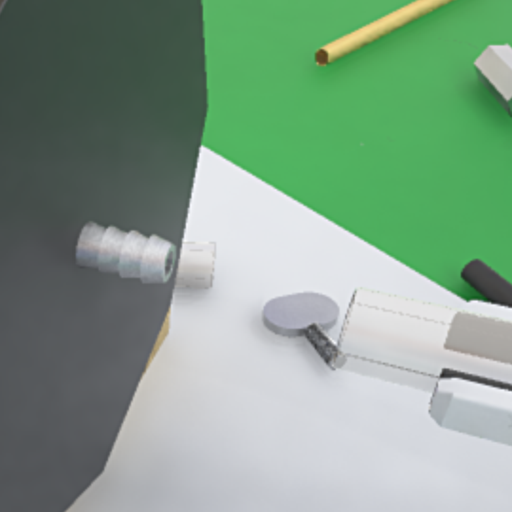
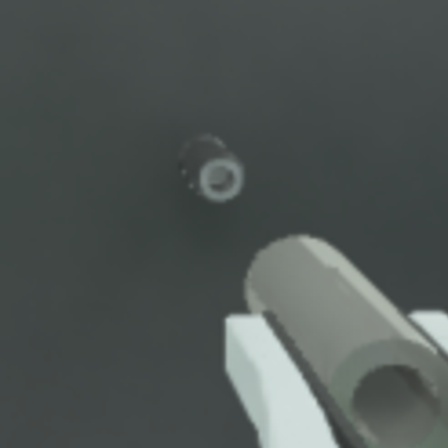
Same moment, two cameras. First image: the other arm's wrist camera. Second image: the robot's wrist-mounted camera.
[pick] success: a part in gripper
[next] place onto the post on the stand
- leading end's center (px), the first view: x=344, y=327
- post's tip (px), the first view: x=169, y=263
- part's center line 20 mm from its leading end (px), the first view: x=483, y=360
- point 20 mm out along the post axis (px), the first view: x=297, y=291
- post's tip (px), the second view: x=221, y=179
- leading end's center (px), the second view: x=299, y=288
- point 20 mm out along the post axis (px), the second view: x=251, y=213
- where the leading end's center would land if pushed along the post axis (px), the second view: x=250, y=230
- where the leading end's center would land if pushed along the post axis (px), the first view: x=175, y=288
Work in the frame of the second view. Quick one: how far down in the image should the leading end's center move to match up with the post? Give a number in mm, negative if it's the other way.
-7.3
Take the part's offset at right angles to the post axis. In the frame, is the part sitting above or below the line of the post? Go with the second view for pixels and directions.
Below
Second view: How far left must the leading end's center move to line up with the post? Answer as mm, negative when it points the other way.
+4.2
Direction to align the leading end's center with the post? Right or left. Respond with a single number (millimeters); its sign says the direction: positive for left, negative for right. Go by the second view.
+4.2
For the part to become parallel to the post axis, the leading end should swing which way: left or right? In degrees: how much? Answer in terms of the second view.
left, 0.5°
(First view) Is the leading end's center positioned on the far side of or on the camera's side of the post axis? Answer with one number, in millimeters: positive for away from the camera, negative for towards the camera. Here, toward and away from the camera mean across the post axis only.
+7.5
